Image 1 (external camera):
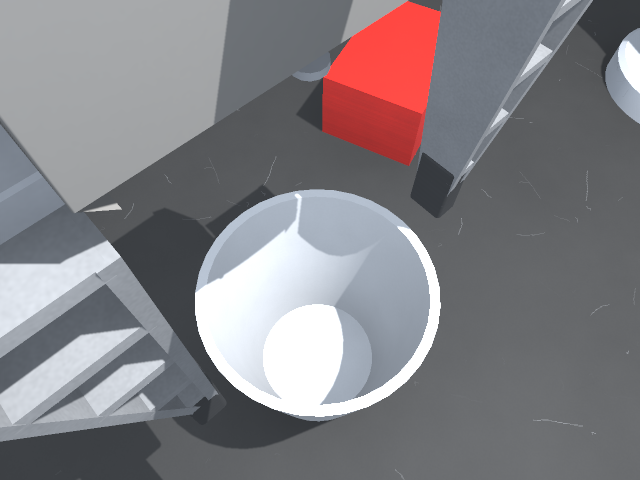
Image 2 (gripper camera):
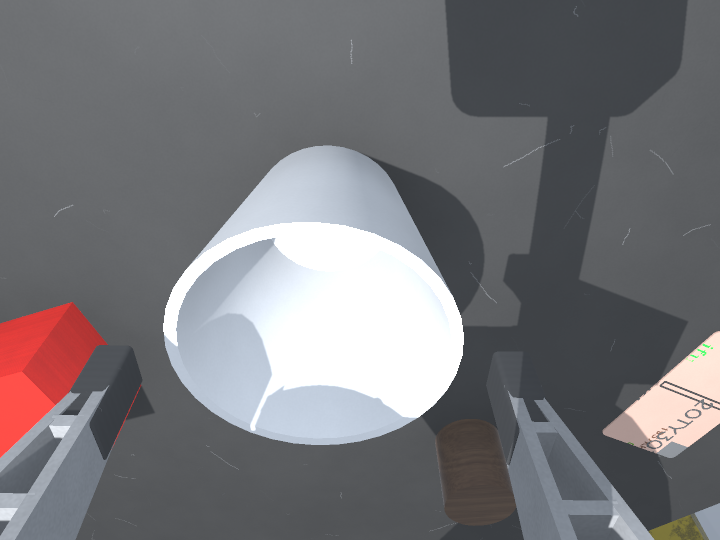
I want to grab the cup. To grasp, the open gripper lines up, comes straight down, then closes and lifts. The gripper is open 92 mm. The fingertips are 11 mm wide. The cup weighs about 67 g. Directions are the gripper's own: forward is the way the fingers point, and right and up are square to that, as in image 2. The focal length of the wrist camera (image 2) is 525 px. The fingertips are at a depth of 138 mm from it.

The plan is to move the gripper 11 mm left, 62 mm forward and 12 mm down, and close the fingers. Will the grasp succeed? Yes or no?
No
